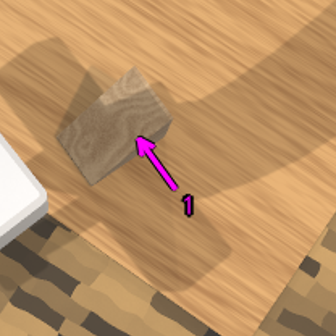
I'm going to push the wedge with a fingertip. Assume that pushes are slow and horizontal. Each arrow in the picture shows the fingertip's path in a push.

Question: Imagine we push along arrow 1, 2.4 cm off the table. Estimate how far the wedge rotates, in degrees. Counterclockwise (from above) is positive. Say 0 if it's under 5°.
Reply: 0
